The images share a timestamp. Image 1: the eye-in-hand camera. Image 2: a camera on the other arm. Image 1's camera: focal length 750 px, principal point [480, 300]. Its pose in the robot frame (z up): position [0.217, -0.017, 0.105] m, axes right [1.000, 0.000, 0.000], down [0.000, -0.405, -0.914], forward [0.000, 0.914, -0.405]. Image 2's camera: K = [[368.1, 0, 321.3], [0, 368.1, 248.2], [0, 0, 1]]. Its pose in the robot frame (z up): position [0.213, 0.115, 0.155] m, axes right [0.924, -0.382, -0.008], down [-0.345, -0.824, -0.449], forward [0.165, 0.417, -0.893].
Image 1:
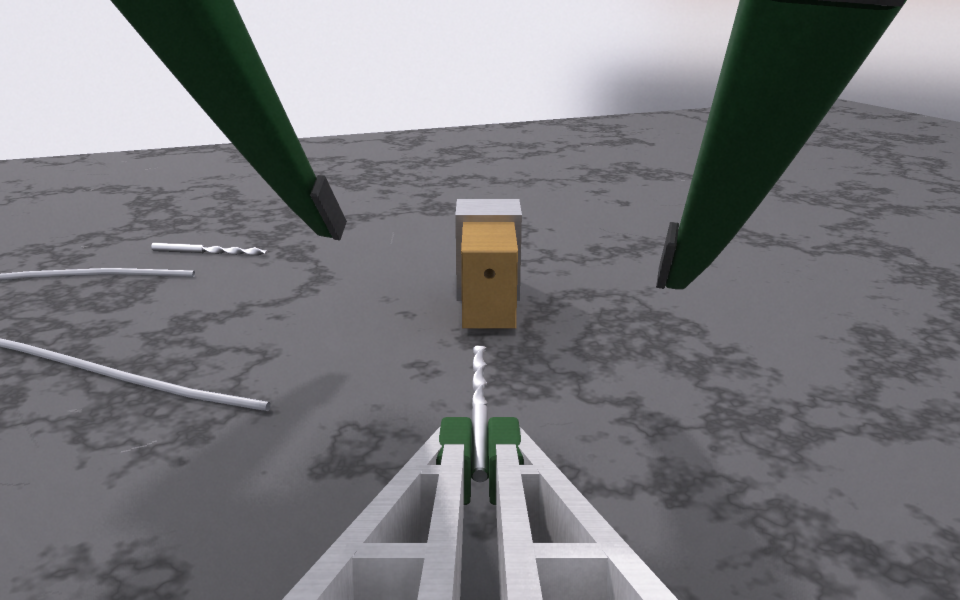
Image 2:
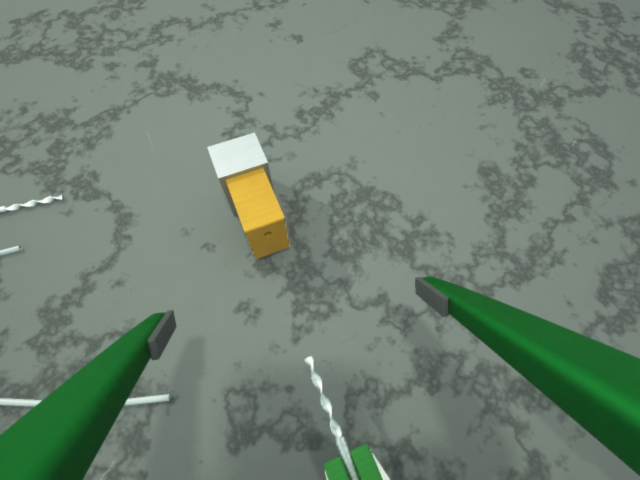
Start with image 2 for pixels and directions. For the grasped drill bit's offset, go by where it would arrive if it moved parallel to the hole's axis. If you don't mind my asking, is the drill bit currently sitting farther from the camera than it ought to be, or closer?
closer
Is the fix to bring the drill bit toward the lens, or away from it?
Away from the lens, 2.9 mm.
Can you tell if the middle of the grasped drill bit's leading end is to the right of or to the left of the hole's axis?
Left
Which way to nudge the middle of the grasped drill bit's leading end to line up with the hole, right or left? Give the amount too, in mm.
2.8 mm right
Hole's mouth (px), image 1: [489, 274]
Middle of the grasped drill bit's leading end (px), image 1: [479, 348]
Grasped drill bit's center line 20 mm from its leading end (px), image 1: [479, 393]
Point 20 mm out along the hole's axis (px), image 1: [490, 301]
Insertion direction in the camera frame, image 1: [0.00, -0.40, 0.91]
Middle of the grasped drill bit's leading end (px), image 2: [308, 357]
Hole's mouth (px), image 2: [267, 234]
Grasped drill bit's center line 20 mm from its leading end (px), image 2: [330, 416]
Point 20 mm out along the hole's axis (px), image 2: [283, 275]
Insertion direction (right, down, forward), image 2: [-0.38, -0.82, 0.42]
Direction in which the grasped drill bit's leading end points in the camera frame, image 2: [-0.38, -0.82, 0.42]
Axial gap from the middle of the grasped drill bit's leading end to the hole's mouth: 53.6 mm
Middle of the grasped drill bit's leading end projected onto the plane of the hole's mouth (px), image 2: [259, 233]
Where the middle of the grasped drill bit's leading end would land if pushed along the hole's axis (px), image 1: [479, 265]
